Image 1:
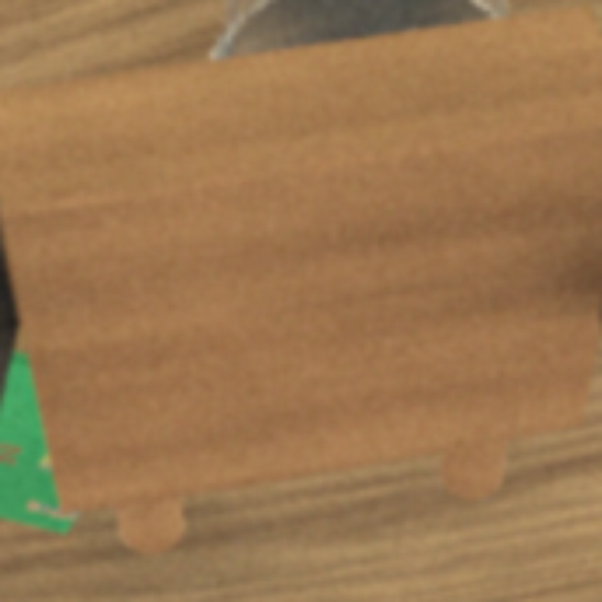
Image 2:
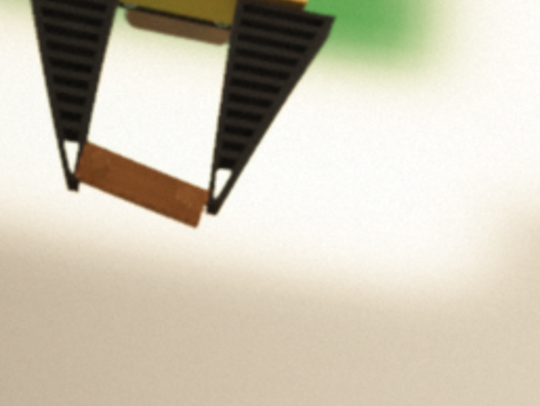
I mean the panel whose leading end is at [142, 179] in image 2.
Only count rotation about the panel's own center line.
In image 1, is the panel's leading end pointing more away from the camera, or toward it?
Away
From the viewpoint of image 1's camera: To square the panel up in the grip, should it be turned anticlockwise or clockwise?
Clockwise
